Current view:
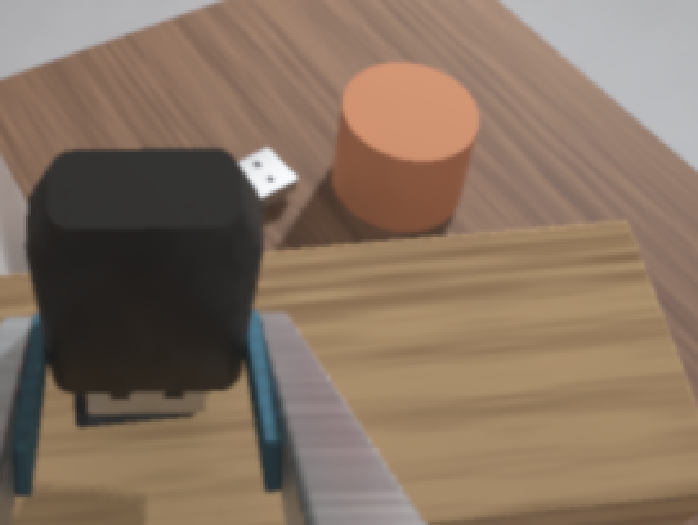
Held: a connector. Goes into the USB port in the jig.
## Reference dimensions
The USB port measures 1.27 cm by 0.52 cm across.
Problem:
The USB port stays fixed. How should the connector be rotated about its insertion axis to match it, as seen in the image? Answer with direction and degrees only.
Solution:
counterclockwise 5 degrees
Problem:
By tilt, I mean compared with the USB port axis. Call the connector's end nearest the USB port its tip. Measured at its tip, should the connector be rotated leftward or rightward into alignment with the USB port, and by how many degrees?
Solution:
Leftward, 2°
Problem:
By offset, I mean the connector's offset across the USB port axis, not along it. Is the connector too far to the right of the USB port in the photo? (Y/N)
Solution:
Y
